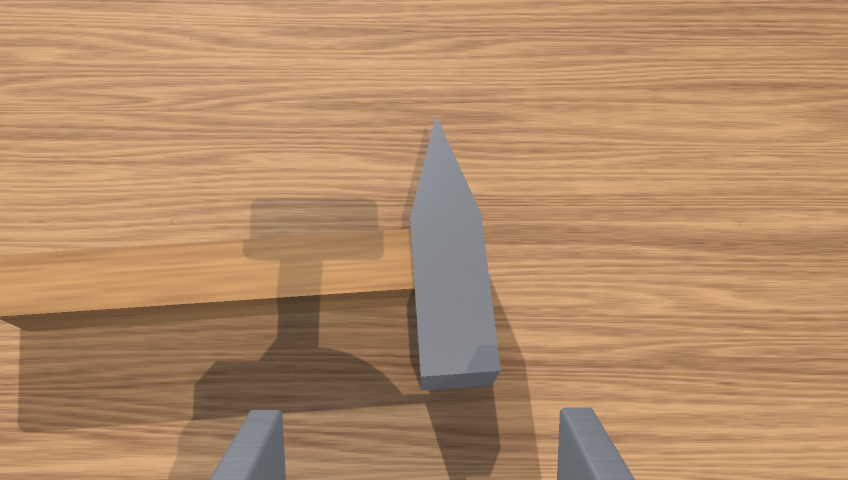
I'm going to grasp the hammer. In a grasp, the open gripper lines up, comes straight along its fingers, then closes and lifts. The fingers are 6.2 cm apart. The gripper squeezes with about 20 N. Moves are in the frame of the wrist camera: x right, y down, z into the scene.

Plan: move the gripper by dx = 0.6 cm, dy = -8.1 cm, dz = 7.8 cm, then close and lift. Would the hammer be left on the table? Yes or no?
Yes

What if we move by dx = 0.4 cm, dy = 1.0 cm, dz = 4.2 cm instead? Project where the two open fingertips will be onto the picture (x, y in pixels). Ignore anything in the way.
(332, 435) and (540, 433)

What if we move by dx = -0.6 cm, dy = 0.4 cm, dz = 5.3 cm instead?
(304, 404) and (499, 402)
